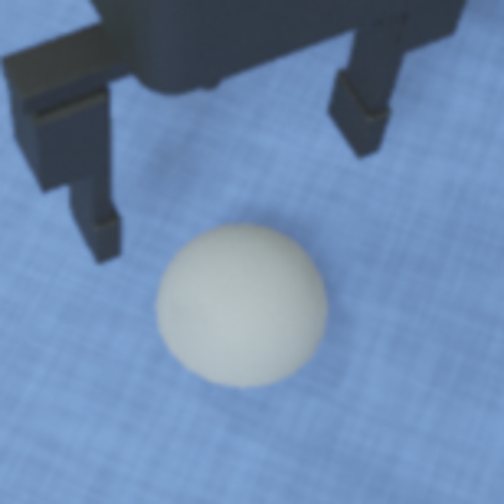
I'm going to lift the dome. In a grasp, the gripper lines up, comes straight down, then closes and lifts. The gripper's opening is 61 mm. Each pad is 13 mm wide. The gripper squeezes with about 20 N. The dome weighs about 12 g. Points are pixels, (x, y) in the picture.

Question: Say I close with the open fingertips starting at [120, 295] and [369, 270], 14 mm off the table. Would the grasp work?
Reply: No.
